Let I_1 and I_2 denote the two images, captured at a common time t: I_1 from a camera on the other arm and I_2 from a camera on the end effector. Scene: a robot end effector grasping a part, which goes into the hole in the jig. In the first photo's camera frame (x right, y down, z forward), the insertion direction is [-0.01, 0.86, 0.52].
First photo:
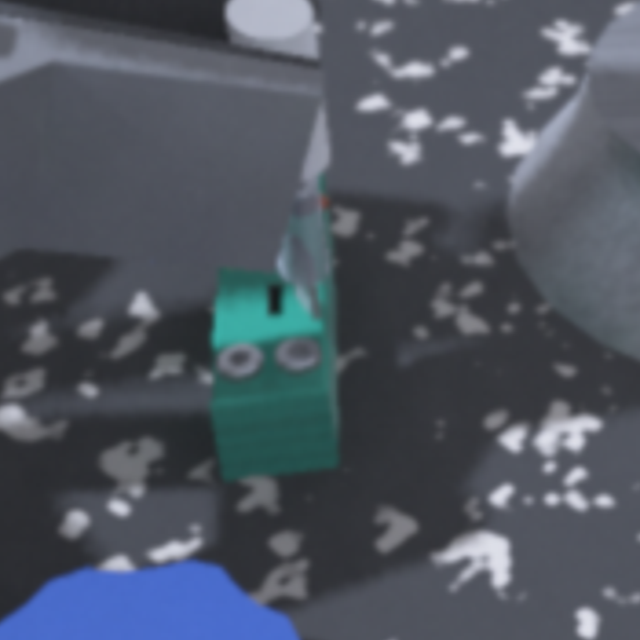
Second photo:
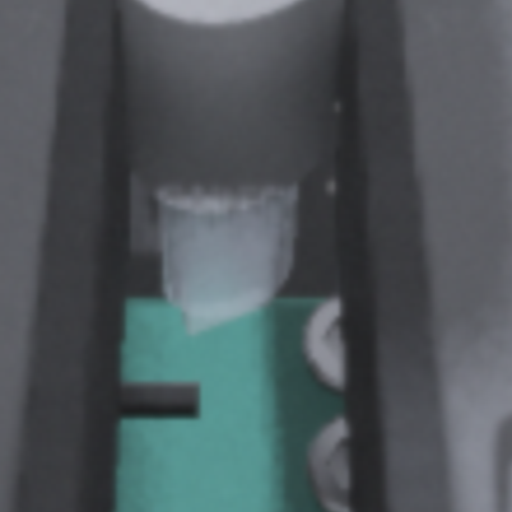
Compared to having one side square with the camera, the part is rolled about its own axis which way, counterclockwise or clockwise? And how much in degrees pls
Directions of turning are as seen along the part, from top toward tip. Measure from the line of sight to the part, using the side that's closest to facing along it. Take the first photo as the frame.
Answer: Can't tell exactly from this view: probably between 1 degree counterclockwise and 32 degrees counterclockwise. I'd look again from closer, or from another side.
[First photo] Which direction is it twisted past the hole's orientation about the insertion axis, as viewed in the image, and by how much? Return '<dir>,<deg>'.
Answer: counterclockwise,20
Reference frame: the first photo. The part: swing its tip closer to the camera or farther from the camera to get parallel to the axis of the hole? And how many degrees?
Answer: 1 degree closer
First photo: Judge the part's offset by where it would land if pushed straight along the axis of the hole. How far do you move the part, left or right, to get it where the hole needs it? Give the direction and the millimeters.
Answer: 3.8 mm left
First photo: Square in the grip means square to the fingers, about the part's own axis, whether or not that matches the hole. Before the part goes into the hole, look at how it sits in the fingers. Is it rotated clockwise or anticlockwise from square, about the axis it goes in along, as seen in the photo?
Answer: It's rotated anticlockwise from square.
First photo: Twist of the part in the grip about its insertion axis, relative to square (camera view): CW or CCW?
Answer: CCW
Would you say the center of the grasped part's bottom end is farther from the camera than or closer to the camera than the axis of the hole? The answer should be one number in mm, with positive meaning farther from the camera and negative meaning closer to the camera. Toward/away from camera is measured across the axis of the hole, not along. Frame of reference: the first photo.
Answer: -5.1
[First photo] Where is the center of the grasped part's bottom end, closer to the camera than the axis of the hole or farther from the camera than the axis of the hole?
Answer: Closer
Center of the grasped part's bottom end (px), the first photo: (309, 307)
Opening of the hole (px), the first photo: (275, 299)
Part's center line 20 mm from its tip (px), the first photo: (291, 173)
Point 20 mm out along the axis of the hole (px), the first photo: (256, 166)
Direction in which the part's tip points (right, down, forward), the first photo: [-0.01, 0.85, 0.53]
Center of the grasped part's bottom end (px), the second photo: (227, 312)
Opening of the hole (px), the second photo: (148, 401)
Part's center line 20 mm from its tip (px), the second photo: (230, 150)
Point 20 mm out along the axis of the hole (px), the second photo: (138, 246)
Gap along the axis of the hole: 1.9 mm
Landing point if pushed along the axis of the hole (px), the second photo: (227, 326)
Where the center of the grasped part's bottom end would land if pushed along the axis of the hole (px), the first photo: (310, 320)
